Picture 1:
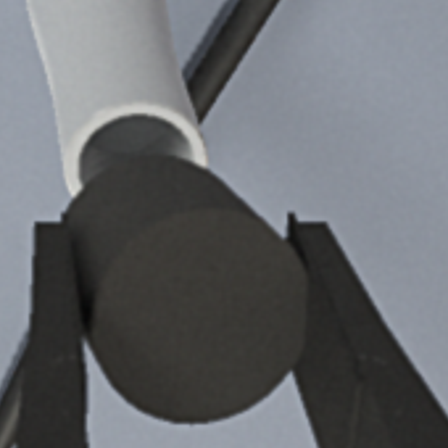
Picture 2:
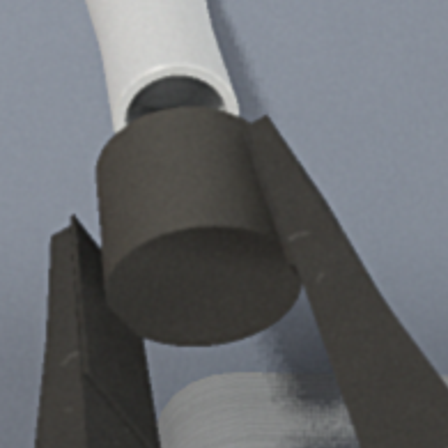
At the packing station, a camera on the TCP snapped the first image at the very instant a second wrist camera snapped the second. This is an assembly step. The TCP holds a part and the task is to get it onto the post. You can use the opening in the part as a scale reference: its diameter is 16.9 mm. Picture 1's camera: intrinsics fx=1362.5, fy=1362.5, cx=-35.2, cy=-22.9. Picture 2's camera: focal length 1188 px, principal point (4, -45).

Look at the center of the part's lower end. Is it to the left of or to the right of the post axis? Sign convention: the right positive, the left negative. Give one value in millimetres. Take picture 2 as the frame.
-1

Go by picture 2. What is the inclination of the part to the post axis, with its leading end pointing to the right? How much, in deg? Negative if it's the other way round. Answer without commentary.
3

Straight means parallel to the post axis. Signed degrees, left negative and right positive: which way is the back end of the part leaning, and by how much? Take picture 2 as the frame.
-3°

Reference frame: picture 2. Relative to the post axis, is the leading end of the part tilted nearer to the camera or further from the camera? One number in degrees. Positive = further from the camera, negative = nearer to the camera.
-15

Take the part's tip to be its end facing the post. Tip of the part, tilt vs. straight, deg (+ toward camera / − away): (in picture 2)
15°

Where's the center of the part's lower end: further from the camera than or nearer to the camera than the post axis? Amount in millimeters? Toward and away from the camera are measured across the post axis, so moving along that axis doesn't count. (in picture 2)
Nearer, 2 mm

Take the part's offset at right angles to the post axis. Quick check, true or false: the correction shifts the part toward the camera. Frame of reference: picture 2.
False
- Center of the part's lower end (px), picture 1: (150, 250)
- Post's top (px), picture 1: (136, 165)
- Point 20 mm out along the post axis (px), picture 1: (162, 273)
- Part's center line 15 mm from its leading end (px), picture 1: (197, 311)
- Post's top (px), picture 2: (176, 120)
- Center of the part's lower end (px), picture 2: (183, 167)
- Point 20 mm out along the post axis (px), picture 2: (200, 215)
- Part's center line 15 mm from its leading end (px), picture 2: (201, 277)
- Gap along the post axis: 13 mm
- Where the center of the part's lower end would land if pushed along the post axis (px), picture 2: (168, 108)
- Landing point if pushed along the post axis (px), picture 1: (134, 181)
